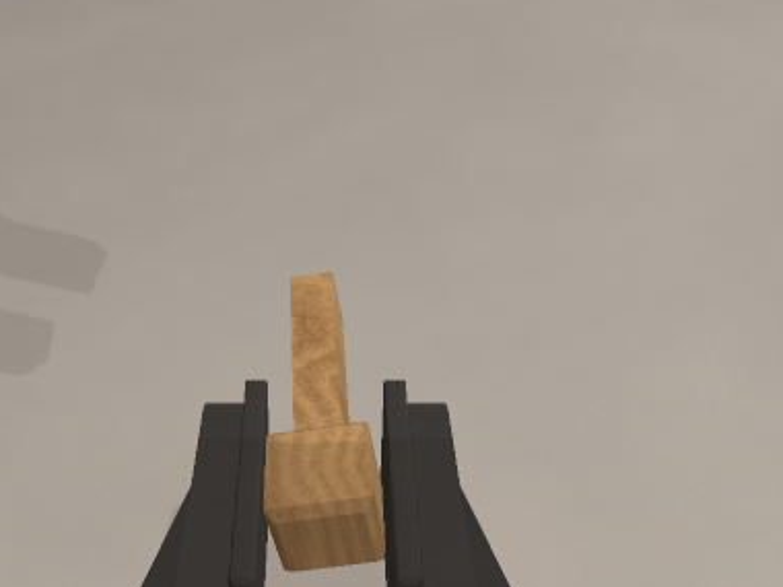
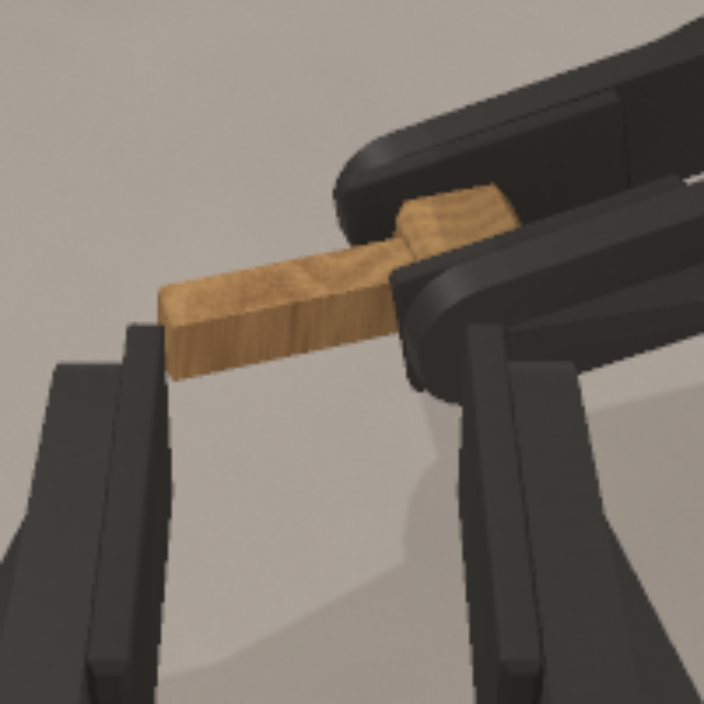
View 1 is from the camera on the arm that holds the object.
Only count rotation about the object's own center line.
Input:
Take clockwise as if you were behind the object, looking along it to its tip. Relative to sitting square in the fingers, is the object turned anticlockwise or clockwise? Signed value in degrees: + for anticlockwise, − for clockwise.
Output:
10
